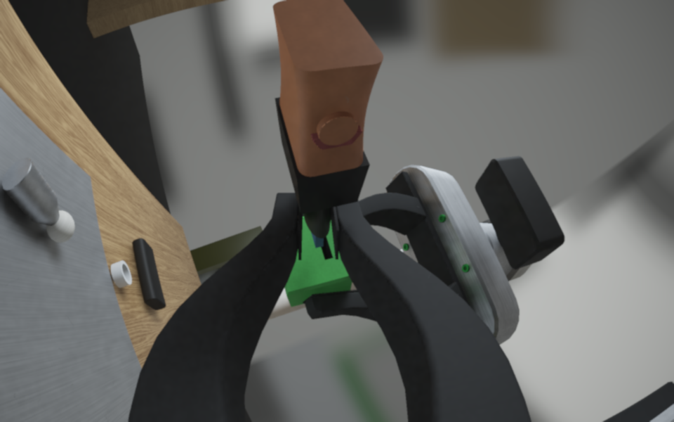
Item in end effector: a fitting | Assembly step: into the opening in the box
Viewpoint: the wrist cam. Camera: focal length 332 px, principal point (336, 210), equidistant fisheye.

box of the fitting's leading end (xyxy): [309, 225, 322, 248]
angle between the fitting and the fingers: 57.3 degrees
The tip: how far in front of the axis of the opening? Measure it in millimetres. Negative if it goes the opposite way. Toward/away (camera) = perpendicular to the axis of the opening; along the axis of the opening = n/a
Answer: -2.5
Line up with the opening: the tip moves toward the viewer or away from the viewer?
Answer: toward
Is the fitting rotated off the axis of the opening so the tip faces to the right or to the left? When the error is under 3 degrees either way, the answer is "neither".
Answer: neither
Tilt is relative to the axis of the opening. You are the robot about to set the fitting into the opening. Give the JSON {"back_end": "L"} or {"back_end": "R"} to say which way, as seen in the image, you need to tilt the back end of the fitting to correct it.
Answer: {"back_end": "L"}
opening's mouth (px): (325, 247)
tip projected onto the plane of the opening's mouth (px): (316, 242)
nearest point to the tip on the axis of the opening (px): (325, 241)
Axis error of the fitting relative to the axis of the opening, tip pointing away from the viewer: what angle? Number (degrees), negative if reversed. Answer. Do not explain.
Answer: 1.2
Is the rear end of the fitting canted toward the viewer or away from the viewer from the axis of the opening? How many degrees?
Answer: toward, 1.2 degrees
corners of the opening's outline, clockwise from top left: (317, 237), (325, 235), (333, 257), (324, 260)
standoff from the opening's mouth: 5.4 mm
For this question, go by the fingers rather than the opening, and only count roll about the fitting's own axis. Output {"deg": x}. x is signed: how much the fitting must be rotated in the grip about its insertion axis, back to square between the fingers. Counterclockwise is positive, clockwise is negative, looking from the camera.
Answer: {"deg": -13.8}
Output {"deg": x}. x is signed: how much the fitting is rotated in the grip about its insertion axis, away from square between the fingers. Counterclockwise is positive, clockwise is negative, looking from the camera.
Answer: {"deg": 13.8}
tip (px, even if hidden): (315, 236)
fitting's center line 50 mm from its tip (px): (317, 155)
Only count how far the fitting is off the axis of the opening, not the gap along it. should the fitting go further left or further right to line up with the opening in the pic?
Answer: further right
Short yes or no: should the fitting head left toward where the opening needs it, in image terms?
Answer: No
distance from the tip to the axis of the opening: 4.4 mm
